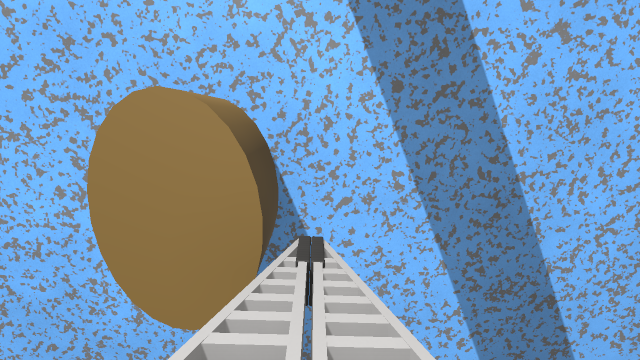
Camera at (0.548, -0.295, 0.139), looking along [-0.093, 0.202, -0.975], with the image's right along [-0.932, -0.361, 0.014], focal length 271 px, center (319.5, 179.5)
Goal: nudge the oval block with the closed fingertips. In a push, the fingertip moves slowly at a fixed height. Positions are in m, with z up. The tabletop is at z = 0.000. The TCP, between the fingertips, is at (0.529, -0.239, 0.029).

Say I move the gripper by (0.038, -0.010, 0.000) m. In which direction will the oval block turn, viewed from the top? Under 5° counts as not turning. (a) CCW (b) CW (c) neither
a

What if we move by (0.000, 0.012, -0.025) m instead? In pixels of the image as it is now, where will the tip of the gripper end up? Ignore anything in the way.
(303, 250)
